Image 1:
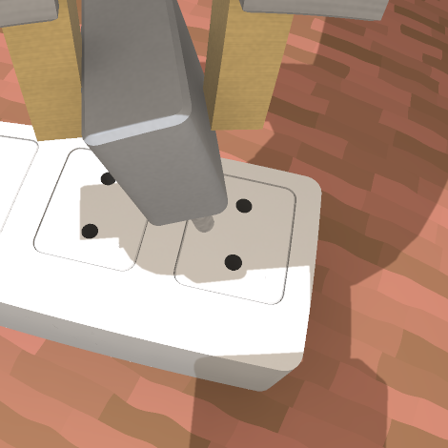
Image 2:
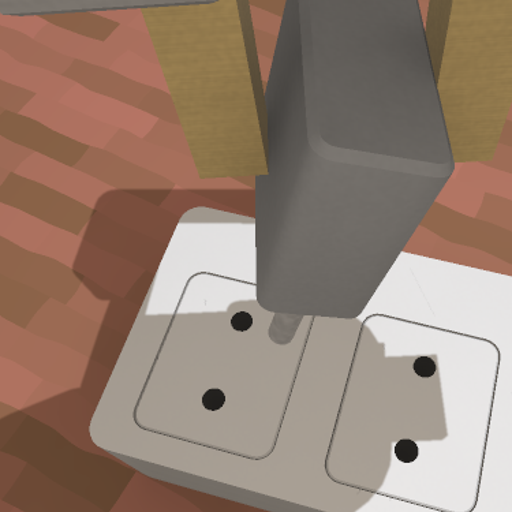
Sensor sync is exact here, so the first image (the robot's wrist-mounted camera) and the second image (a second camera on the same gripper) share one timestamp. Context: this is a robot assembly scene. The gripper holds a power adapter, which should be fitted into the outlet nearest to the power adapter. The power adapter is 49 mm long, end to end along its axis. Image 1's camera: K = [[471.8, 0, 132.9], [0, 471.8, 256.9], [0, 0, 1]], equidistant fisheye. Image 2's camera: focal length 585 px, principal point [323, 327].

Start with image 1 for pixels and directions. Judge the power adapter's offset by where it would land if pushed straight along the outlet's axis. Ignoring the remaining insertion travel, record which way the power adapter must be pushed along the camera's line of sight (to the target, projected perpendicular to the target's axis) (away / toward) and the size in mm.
Away, 6 mm

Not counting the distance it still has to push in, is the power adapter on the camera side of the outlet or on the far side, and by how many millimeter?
On the camera side, 6 mm.

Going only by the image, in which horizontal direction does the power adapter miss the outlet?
Leftward

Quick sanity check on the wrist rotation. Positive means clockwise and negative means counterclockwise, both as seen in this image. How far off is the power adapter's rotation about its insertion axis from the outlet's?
-18.1°

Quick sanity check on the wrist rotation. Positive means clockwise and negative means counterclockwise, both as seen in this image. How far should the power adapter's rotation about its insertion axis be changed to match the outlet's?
18.1°

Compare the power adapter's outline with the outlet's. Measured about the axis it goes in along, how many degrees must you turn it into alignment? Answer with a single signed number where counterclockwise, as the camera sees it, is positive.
-18.1 degrees

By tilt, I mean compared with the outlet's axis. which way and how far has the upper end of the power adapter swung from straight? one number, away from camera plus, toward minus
-9.5°

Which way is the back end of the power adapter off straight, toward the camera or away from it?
Toward the camera, by 9.5°.

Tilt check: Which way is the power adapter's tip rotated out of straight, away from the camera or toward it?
The tip is rotated 9.5° away from the camera.

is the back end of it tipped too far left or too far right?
left

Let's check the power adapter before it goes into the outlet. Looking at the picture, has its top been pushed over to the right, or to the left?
Left

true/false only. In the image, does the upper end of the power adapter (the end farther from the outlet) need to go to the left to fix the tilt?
false
